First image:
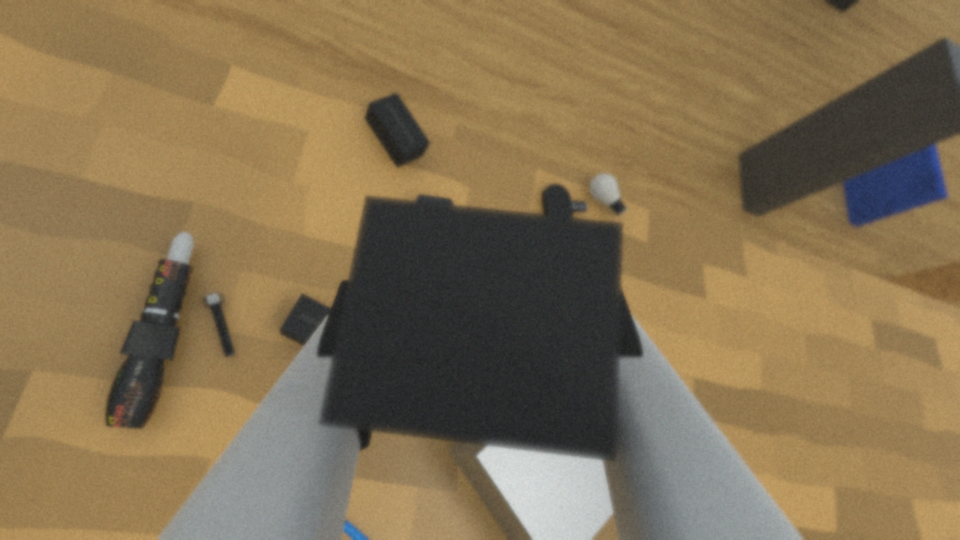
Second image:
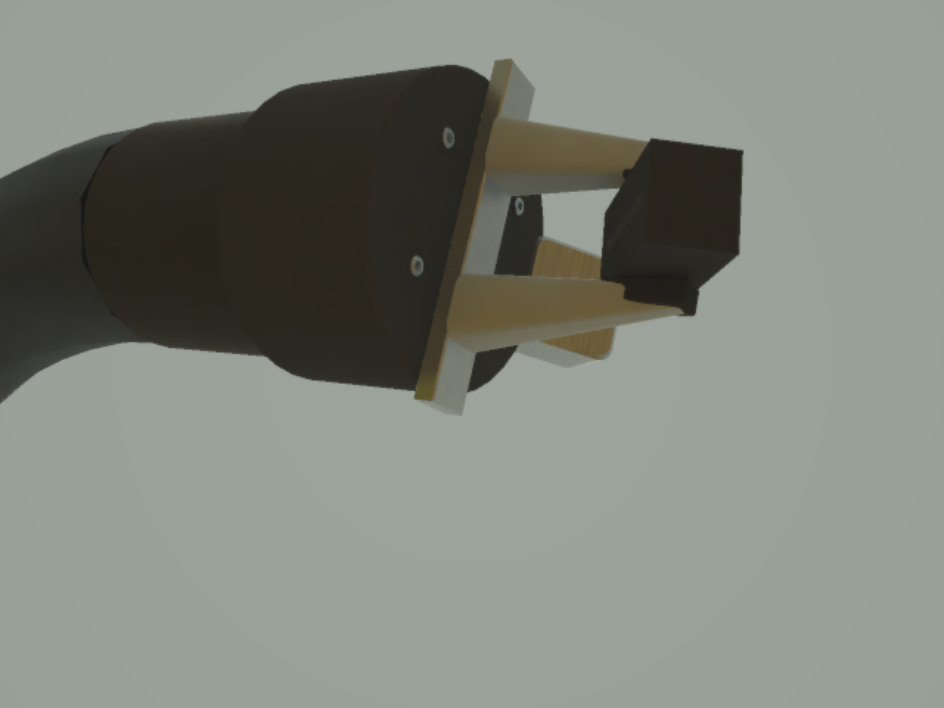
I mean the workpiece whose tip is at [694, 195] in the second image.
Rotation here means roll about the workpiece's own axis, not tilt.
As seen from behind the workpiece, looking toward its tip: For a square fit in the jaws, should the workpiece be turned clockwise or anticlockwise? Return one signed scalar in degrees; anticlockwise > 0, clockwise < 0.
+7
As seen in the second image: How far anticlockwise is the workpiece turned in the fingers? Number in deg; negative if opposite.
+7
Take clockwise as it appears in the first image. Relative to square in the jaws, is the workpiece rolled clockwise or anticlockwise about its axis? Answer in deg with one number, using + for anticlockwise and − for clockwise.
-7
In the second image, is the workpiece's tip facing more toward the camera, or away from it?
Toward
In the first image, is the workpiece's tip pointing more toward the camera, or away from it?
Away
